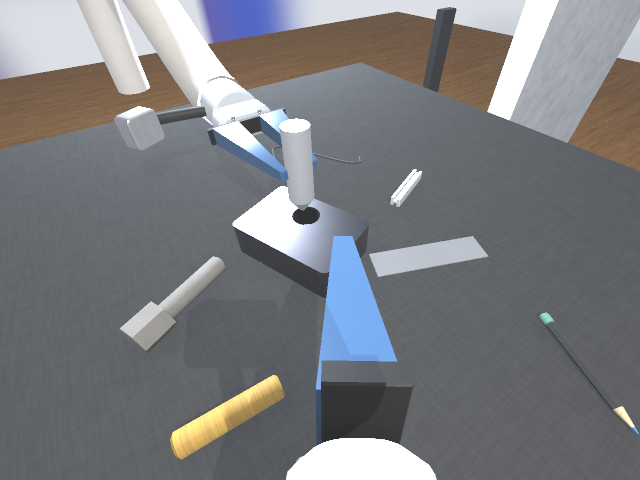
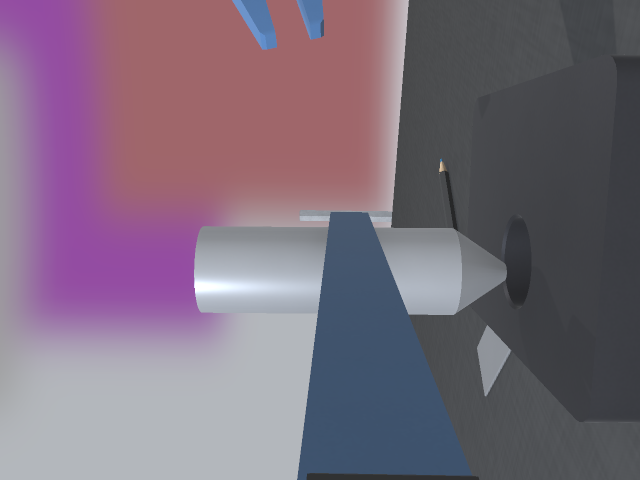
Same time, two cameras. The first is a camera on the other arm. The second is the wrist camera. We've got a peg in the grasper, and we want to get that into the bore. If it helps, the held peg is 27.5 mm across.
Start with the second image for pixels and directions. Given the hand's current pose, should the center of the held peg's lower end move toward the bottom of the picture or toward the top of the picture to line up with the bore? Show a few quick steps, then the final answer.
Tip at (504, 271), bore at (515, 261)
Gap along the axis ≈ 5.2 mm
Pushed straight in, it lands at (520, 272)
Its miss has a component of 10.3 px toward the bottom of the picture
Scale that way ≈ 3.11 px/mm
Offset = 10.3 / 3.11 = 3.3 mm
Final answer: Up

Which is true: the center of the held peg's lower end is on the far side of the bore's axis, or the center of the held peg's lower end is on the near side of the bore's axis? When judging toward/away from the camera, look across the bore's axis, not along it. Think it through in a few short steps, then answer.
The second image: tip at (504, 271), bore at (515, 261)
The first image: tip at (302, 208), bore at (306, 215)
Let g be the gap along the axis, d the offset away from the second image's camera, and s the offset downward in the second image
s ≈ 3.3 mm
In the second image it looks 3.3 mm out along the axis: 0.95 g + 0.3 d = 3.3
In the first image it looks -3.0 mm across the axis (right is positive): 0.87 d + 0.5 s = -3.0
Solving: g = 5.2 mm, d = -5.3 mm
Final answer: Near side

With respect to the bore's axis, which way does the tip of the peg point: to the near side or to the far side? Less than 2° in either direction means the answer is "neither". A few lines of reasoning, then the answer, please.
If it were straight, the peg would be seen about 73° from end-on
It's seen about 74° from end-on
Its back end leans 74 - 73 = 1° to the far side, so its tip points to the near side
Final answer: neither

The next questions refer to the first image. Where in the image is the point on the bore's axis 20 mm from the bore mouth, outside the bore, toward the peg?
(304, 201)

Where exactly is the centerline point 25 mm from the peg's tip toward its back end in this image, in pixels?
(301, 190)

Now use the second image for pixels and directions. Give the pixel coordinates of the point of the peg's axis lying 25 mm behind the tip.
(425, 271)

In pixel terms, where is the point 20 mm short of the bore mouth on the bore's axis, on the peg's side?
(453, 260)

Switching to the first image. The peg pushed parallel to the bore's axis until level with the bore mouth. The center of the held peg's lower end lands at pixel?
(303, 212)

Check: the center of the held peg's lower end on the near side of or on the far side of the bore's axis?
Far side

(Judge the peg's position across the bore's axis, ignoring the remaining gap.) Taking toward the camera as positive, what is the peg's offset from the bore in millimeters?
-5.6 mm

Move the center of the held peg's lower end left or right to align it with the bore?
Right

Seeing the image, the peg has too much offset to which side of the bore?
The left
